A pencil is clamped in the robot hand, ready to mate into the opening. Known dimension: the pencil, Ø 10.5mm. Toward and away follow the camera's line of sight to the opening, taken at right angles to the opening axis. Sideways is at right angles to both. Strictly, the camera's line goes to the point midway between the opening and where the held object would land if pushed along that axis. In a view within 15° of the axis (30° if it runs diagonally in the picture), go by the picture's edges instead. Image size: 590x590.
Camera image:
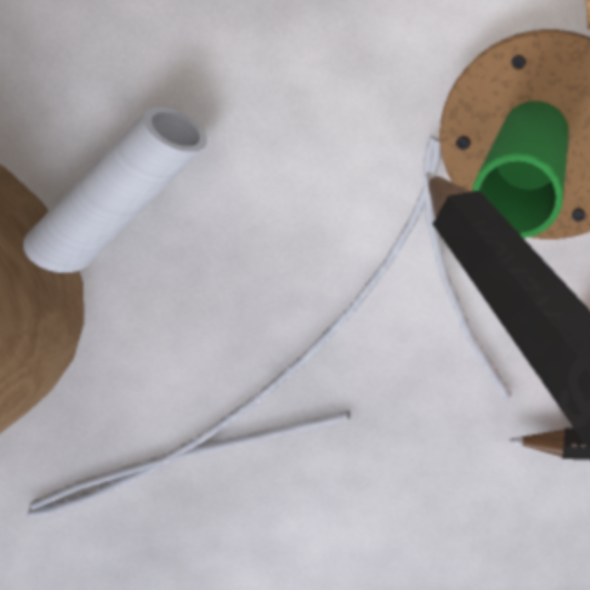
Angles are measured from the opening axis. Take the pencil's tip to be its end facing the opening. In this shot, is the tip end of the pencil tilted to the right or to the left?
It's tilted to the left.
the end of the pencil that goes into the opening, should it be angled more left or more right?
right
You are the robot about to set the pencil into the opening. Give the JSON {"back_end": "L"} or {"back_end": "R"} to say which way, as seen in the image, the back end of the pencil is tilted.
{"back_end": "R"}
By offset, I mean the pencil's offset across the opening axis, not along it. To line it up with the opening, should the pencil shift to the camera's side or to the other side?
the other side
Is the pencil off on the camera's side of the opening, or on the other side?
the camera's side
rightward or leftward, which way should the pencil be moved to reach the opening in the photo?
rightward
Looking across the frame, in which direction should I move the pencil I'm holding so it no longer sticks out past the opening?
To the right.
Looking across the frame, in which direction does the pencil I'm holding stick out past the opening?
To the left.
